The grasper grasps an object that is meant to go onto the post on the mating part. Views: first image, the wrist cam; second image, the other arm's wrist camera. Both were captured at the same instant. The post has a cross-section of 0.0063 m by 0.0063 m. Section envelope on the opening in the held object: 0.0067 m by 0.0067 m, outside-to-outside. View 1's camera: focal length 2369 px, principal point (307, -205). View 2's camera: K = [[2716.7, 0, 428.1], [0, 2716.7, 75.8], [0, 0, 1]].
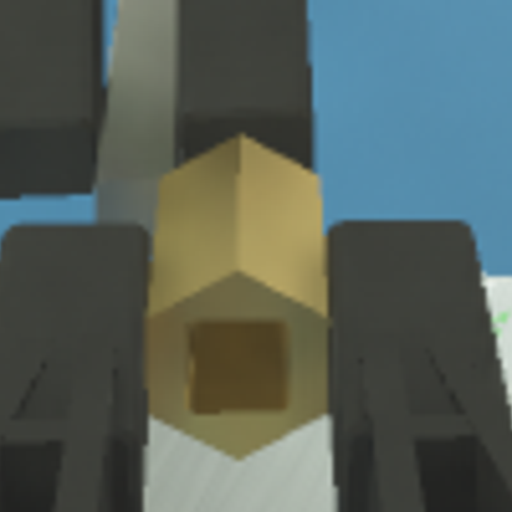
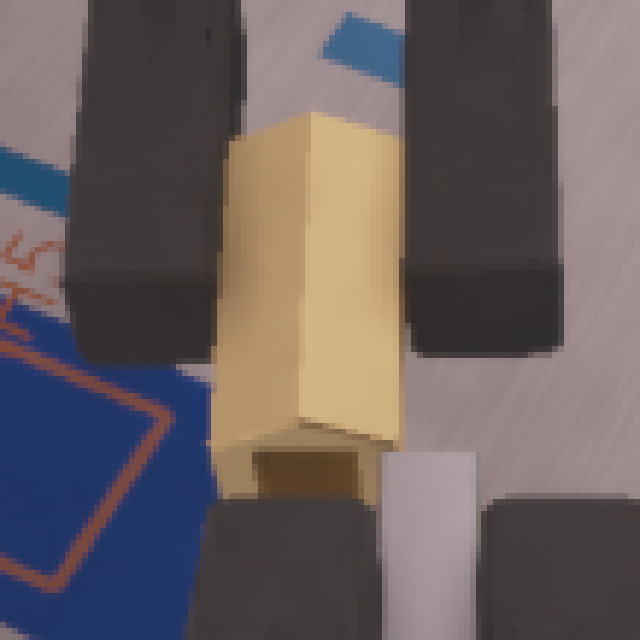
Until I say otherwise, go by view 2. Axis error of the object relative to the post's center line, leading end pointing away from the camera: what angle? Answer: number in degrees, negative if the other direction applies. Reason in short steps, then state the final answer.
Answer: Leading end at (307, 474)
20 mm back along its center line: (317, 213)
If it were straight, that would be at (315, 220)
The difference has a component of 7.5 px toward the camera
At about 8.51 px/mm, that's 7.5 / 8.51 = 0.9 mm
Its rear end leans asin(0.9 / 20) = 3° that way, so its leading end points away from the camera
Answer: +3

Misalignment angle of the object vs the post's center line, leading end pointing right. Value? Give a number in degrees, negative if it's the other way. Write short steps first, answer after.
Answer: Leading end at (307, 474)
20 mm back along its center line: (317, 213)
If it were straight, that would be at (315, 220)
The difference has a component of 2.0 px right
At about 14.56 px/mm, that's 2.0 / 14.56 = 0.1 mm
Its rear end leans asin(0.1 / 20) = 0° that way
Answer: 0
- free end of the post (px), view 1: (137, 217)
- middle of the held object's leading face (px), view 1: (240, 218)
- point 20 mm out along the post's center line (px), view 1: (126, 351)
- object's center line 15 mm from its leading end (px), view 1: (238, 307)
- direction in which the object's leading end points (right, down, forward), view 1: [-0.02, -0.24, 0.97]
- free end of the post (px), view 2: (428, 477)
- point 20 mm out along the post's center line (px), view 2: (428, 223)
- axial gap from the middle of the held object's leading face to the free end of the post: 0.4 mm
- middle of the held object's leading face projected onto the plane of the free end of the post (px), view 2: (307, 480)
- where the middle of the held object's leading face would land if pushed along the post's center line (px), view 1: (240, 215)
